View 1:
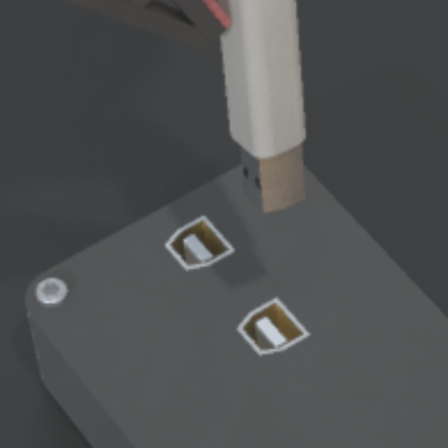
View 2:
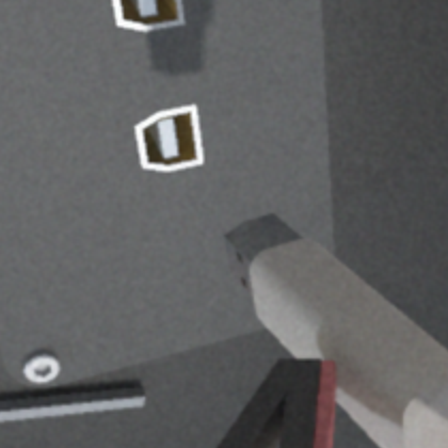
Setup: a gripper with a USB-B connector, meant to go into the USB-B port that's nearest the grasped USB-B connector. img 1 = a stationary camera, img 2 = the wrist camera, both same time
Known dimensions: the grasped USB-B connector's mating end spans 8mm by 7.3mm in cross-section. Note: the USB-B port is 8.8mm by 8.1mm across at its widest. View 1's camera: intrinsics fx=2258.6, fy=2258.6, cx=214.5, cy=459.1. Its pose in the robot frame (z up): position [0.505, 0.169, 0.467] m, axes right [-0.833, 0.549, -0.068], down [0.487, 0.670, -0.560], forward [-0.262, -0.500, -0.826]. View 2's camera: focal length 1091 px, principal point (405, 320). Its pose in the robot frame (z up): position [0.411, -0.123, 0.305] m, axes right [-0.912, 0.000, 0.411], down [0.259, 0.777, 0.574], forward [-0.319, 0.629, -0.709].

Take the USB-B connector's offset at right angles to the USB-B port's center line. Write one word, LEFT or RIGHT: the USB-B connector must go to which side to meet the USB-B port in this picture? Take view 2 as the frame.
LEFT

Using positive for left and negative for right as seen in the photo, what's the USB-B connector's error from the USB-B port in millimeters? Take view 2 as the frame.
-2.6 mm

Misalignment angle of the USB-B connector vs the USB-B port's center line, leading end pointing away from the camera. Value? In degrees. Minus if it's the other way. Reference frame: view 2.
8

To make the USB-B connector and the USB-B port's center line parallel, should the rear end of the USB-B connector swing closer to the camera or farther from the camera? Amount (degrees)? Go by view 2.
farther, 8°

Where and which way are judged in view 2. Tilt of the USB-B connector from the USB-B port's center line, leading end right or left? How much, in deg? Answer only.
left, 8°

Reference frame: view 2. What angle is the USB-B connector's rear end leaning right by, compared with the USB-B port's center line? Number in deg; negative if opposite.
8
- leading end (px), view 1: (273, 196)
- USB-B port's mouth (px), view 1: (270, 328)
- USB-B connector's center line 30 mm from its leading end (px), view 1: (259, 41)
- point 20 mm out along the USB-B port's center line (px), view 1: (265, 256)
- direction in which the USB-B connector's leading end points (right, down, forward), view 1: [0.09, 0.71, 0.70]
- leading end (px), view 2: (251, 246)
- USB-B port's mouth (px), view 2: (169, 140)
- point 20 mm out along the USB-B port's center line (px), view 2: (205, 205)
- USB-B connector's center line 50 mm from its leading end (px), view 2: (441, 424)
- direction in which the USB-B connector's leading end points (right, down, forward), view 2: [-0.48, -0.40, 0.78]
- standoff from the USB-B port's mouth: 33.0 mm
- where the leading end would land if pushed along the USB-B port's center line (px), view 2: (185, 135)
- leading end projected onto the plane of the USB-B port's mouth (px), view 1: (282, 320)
